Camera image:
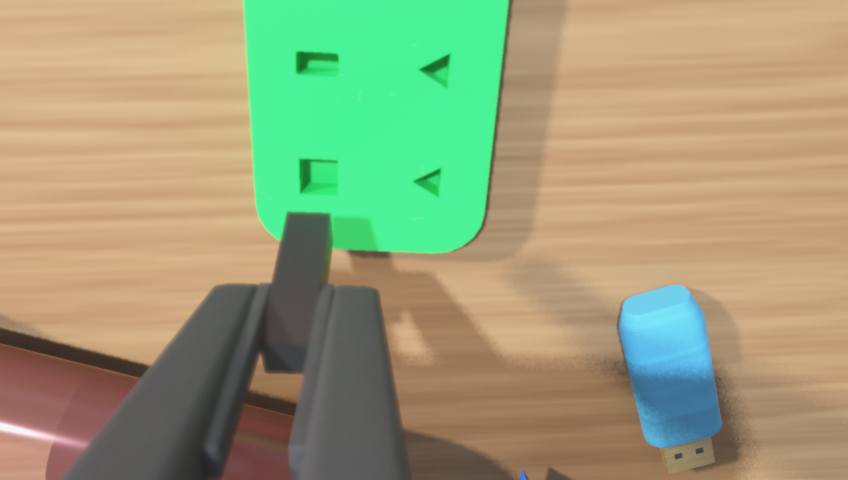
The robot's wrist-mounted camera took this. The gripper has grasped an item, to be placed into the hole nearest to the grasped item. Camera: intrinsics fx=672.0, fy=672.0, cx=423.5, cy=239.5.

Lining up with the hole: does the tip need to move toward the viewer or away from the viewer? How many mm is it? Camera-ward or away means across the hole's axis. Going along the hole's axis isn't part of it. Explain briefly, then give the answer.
Tip at [310, 227], hole at [318, 177]
Gap along the axis ≈ 20.8 mm
Pushed straight in, it lands at [323, 179]
Its miss has a component of 0.9 px away from the viewer
Scale that way ≈ 4.74 px/mm
Offset = 0.9 / 4.74 = 0.2 mm
=> Toward, 0.2 mm
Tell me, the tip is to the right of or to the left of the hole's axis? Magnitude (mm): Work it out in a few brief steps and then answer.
Tip at [310, 227], hole at [318, 177]
Gap along the axis ≈ 20.8 mm
Pushed straight in, it lands at [323, 179]
Its miss has a component of 5.3 px to the right
Scale that way ≈ 5.23 px/mm
Offset = 5.3 / 5.23 = 1.0 mm
=> Right, 1.0 mm
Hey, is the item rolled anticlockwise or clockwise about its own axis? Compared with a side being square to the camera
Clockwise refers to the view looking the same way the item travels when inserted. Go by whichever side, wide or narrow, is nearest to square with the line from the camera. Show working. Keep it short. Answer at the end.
Across its tip, its midline runs from [288, 226] to [332, 228]
Square to the camera, that would run from [288, 223] to [331, 231]
So it's rolled about 11° anticlockwise
=> Anticlockwise
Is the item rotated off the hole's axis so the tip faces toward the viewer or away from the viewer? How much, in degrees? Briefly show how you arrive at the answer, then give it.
If it were straight, the item would be seen about 28° from end-on
It's seen about 45° from end-on
Its tail end leans 45 - 28 = 17° away from the viewer, so its tip points toward the viewer
=> Toward, 17 deg
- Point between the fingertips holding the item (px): [297, 295]
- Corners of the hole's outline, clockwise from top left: [298, 158], [338, 160], [337, 195], [299, 194]
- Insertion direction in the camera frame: [-0.03, -0.46, 0.89]
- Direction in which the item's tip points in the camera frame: [0.00, -0.71, 0.70]
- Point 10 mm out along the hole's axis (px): [312, 198]
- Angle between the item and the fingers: 18 deg
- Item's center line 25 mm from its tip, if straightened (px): [287, 311]
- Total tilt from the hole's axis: 18 deg
